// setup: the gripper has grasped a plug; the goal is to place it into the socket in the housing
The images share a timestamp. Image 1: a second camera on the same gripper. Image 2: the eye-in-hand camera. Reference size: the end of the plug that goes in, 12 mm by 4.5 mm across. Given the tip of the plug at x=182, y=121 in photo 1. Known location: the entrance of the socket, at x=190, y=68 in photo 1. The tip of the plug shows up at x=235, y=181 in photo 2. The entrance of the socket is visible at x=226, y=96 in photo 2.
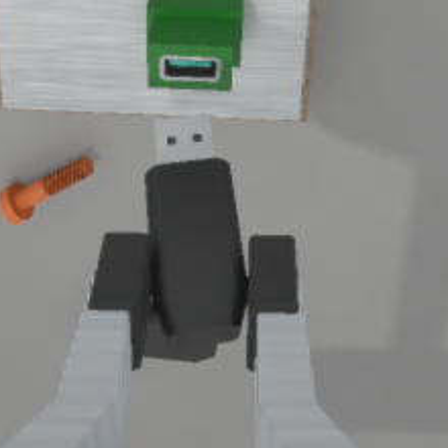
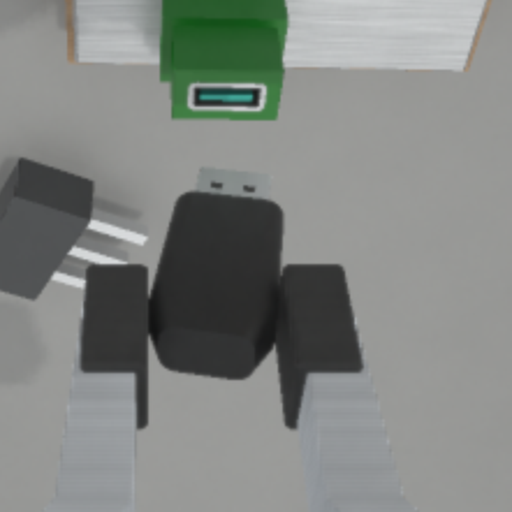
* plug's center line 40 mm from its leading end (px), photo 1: x=203, y=319
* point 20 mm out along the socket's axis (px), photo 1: x=182, y=124
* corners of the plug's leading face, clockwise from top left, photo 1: x=153, y=118, x=210, y=112, x=210, y=124, x=153, y=131
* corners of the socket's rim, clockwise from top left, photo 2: x=194, y=86, x=261, y=87, x=258, y=107, x=192, y=105
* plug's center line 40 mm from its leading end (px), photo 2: x=208, y=338
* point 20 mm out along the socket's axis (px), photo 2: x=234, y=177
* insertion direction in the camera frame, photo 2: [0.00, -0.64, 0.77]
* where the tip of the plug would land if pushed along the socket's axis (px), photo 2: x=227, y=100
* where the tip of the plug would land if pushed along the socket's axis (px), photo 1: x=189, y=65

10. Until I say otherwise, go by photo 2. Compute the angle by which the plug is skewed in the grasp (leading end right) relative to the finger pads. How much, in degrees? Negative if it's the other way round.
10

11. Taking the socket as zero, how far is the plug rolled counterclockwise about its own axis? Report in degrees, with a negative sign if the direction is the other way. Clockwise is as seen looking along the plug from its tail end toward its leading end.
2

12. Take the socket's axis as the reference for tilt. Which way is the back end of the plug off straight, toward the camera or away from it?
Toward the camera, by 19°.

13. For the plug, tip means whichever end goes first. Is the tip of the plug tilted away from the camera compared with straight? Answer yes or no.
yes

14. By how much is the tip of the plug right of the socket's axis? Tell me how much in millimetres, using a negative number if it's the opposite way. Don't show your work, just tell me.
0.1

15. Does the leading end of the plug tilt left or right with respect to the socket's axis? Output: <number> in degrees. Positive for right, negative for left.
8

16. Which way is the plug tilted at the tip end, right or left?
Right

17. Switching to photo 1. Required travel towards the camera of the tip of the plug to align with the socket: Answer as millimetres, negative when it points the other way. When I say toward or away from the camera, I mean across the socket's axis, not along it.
-0.8

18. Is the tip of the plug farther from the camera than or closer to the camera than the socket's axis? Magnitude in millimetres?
closer, 0.8 mm
